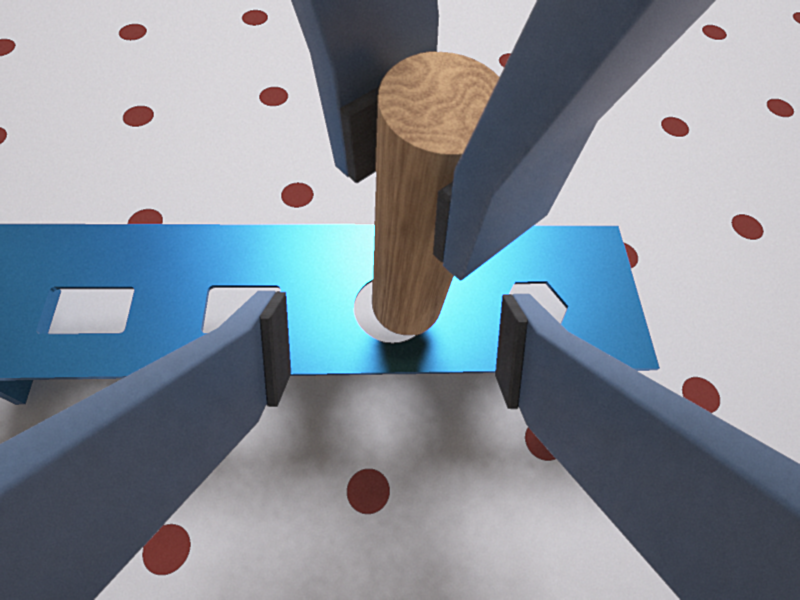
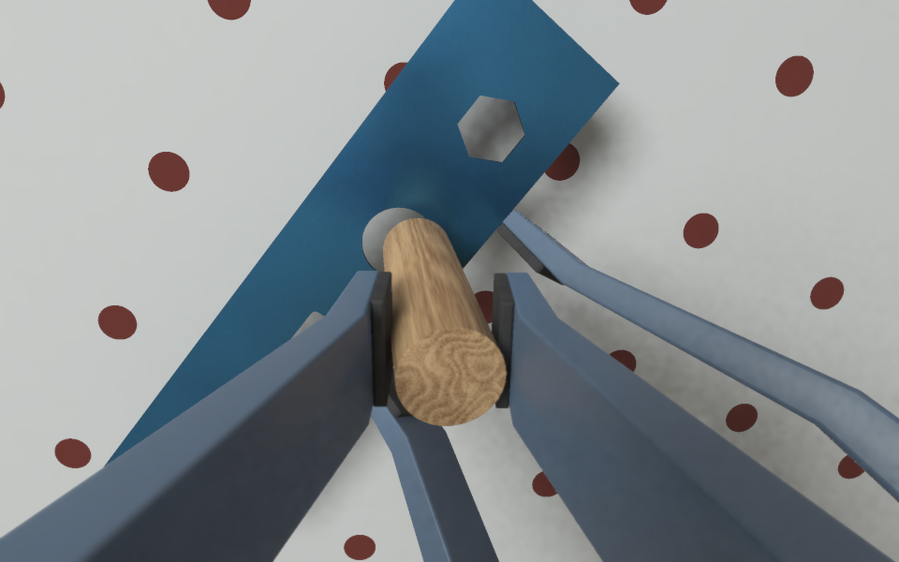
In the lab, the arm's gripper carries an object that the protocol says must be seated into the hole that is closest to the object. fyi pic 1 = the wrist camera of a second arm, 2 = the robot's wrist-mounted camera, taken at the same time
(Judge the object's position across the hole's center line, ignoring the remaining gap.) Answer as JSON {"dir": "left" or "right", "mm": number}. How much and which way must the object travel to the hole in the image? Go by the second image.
{"dir": "left", "mm": 5}
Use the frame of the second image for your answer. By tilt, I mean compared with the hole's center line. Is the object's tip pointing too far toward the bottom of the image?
No
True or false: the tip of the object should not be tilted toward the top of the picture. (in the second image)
True
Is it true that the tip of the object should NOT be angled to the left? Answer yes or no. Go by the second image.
yes
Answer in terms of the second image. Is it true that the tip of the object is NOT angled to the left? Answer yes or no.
no
